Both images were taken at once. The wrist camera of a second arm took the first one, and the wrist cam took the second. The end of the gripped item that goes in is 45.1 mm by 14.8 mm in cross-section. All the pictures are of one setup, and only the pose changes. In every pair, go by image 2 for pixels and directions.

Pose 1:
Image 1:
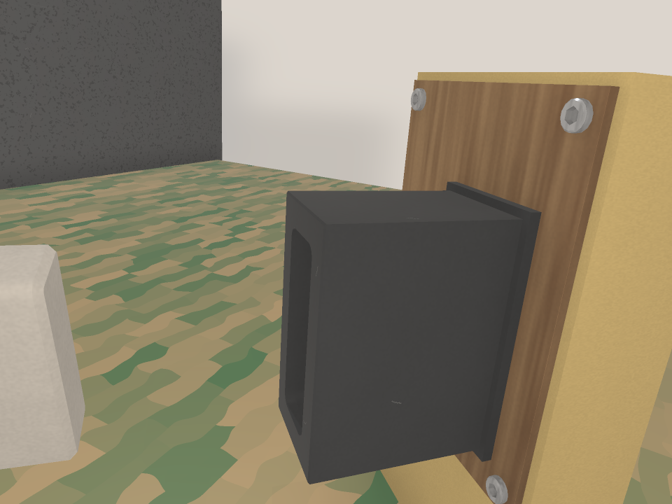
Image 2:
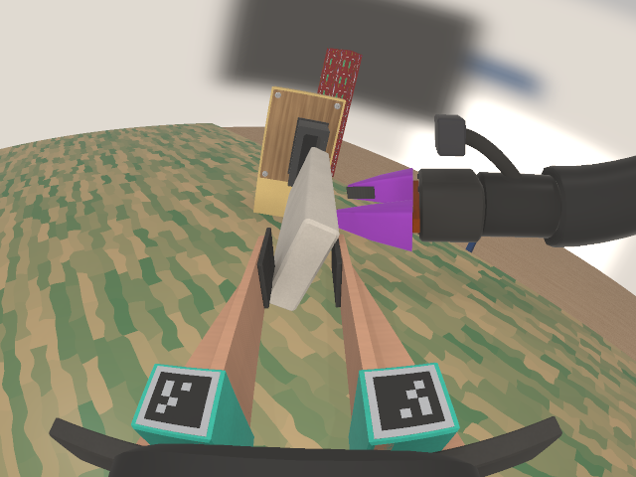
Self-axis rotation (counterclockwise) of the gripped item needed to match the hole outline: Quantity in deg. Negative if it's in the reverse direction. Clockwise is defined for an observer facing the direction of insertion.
14
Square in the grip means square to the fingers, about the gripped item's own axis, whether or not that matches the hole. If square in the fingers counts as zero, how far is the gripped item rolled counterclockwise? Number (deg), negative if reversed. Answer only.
-26
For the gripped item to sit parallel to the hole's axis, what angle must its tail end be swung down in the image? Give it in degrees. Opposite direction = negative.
1
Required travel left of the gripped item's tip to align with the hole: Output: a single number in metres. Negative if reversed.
-0.0001
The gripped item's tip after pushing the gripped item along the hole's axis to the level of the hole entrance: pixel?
(307, 159)
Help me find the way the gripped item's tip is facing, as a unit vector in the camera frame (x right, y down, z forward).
[0.00, -0.49, 0.87]

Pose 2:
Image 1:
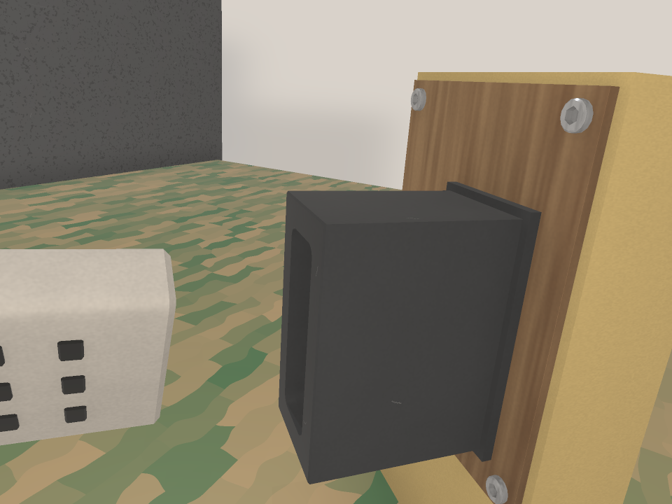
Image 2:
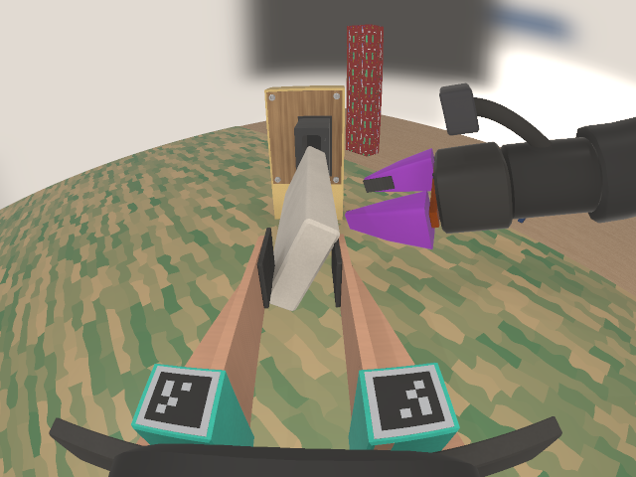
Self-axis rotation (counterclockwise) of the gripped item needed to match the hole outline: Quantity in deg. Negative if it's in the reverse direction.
27
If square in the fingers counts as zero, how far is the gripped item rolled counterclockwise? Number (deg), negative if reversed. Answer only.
-27
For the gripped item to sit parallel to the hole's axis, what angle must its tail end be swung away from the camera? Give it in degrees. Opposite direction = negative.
5
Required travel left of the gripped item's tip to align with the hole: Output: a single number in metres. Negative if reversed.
-0.0032
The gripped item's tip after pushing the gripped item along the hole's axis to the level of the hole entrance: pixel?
(307, 162)
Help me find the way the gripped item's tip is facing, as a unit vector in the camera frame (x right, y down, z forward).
[-0.02, -0.49, 0.87]

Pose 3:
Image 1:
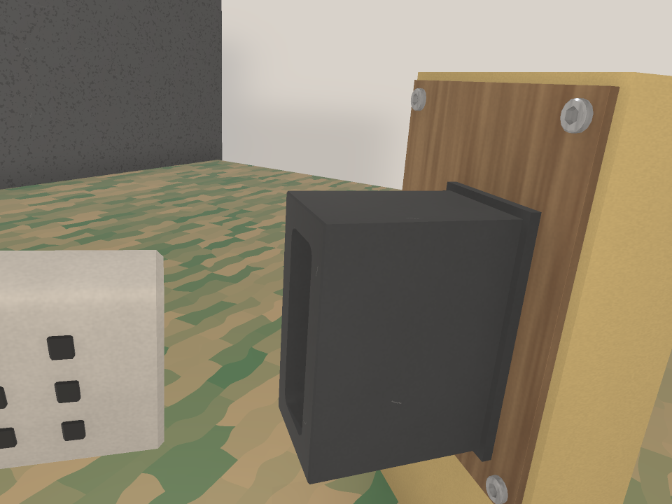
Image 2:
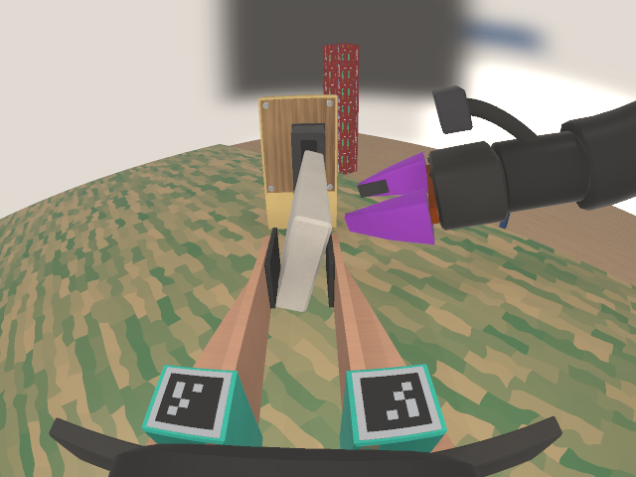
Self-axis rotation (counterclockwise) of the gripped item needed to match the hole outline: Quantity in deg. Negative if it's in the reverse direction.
15
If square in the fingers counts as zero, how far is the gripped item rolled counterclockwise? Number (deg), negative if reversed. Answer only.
-15
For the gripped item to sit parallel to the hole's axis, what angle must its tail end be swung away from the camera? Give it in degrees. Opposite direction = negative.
2
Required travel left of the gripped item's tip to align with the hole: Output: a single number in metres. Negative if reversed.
-0.0008
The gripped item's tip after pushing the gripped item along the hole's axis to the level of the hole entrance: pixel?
(307, 168)
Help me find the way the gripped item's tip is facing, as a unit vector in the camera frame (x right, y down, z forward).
[-0.01, -0.46, 0.89]
